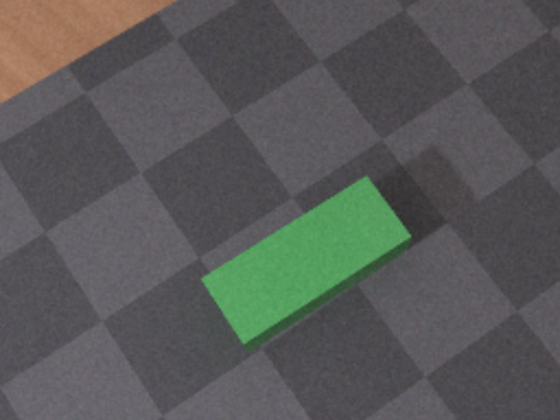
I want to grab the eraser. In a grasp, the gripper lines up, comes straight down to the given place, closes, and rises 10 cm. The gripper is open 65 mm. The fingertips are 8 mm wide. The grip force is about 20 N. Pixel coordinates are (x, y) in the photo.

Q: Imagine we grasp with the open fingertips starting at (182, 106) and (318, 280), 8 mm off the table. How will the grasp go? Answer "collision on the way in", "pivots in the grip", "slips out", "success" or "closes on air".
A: collision on the way in
